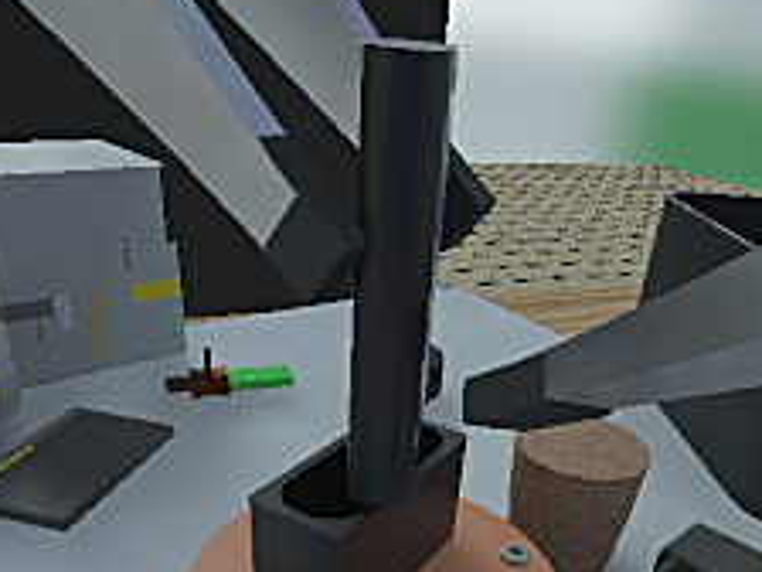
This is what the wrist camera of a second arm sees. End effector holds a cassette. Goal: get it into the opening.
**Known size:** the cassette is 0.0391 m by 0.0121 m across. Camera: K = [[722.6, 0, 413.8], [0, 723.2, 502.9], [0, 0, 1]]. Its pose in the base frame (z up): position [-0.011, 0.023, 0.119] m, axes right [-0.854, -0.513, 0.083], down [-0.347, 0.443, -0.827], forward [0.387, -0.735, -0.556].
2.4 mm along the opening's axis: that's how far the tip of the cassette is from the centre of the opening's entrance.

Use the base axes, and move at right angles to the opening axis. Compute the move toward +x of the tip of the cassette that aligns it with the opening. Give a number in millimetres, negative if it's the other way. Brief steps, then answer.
Move to the right ≈ -3.7 mm, along [-0.85, -0.52, 0.00]
Move further from the camera ≈ -0.9 mm, along [0.52, -0.85, 0.00]
x: -3.7 × -0.85 + -0.9 × 0.52 = 2.7 mm
=> 2.7

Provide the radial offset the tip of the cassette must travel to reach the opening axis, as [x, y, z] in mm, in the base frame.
[2.7, 2.7, 0.0]

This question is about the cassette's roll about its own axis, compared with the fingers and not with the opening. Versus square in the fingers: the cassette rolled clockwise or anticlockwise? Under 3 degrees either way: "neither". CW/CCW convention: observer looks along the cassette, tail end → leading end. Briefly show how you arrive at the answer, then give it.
Across its leading end, its midline runs from (357, 448) to (417, 455)
Square in the fingers, that would run from (362, 442) to (412, 461)
So it's rolled about 26° anticlockwise
=> anticlockwise

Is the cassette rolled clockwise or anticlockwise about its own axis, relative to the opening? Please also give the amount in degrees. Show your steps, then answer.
Across its leading end, its midline runs from (357, 448) to (417, 455)
Matched to the opening, that would run from (362, 442) to (412, 461)
So it's rolled about 26° anticlockwise
=> 26 degrees anticlockwise

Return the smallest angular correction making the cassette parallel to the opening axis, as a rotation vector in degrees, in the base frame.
[0, 0, 0]

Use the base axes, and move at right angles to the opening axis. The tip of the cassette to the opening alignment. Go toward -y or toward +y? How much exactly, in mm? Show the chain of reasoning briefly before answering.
Move to the right ≈ -3.7 mm, along [-0.85, -0.52, 0.00]
Move further from the camera ≈ -0.9 mm, along [0.52, -0.85, 0.00]
y: -3.7 × -0.52 + -0.9 × -0.85 = 2.7 mm
=> 2.7 mm +y

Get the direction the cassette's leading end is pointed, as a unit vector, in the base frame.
[0.00, 0.00, -1.00]
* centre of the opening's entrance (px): (368, 463)
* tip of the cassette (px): (387, 452)
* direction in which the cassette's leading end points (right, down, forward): [-0.08, 0.83, 0.56]
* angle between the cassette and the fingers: 53 degrees
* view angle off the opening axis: 59 degrees
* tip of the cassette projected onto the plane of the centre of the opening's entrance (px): (386, 462)
